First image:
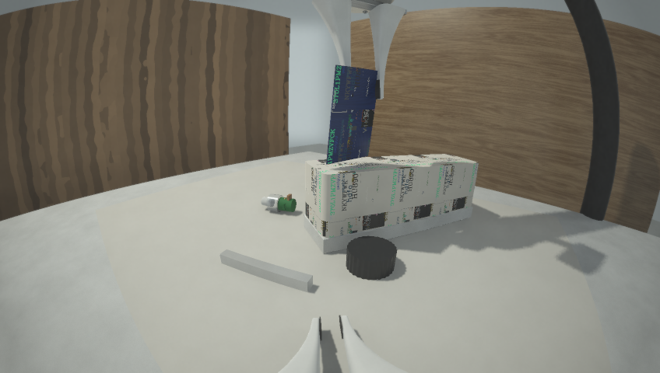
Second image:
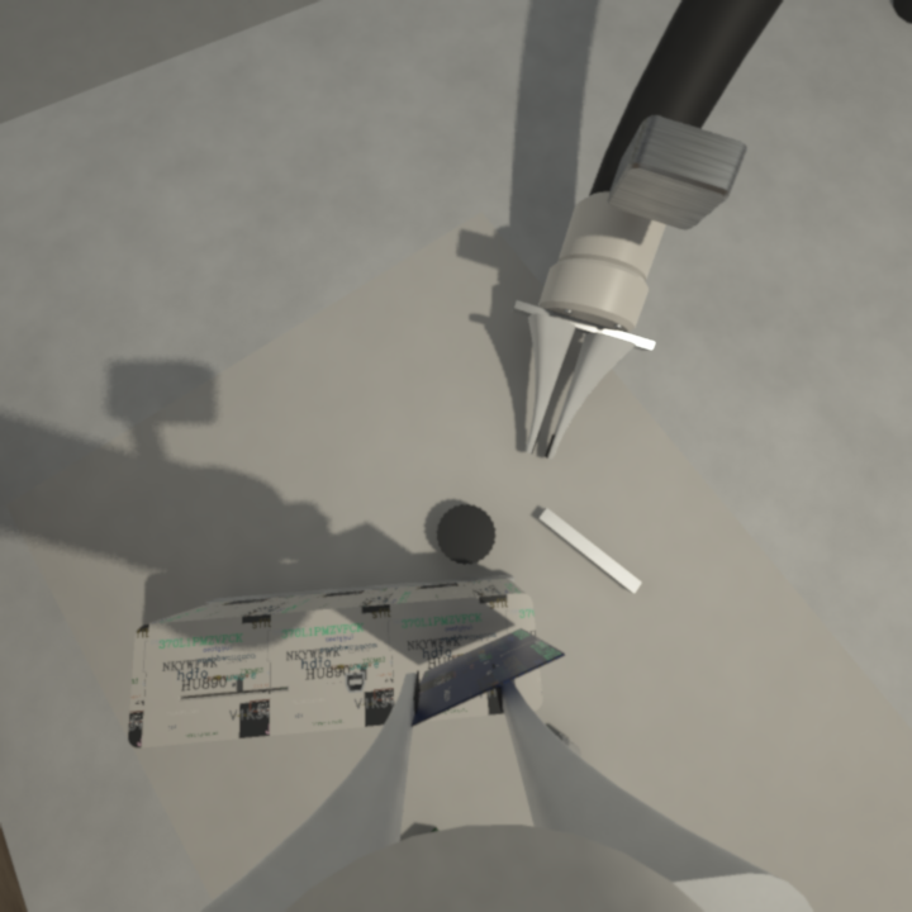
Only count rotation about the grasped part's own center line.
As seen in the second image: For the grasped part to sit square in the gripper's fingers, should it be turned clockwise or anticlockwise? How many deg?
clockwise, 17°
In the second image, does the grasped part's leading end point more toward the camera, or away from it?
away
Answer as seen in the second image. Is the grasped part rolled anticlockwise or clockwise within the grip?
anticlockwise
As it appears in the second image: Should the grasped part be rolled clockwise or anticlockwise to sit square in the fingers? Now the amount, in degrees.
clockwise, 17°
